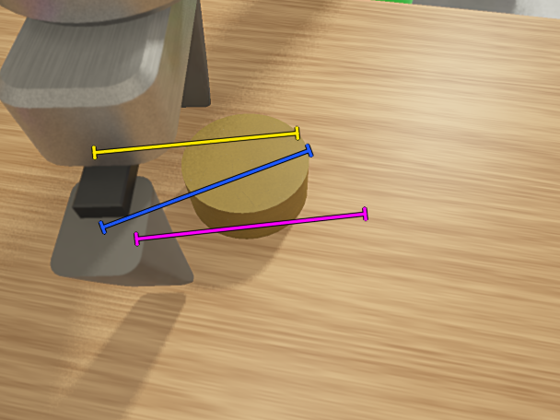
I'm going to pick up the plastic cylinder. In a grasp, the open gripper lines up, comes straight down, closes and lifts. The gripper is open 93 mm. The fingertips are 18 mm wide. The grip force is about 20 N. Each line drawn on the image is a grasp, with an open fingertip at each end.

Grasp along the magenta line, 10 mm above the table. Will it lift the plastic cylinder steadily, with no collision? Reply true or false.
false
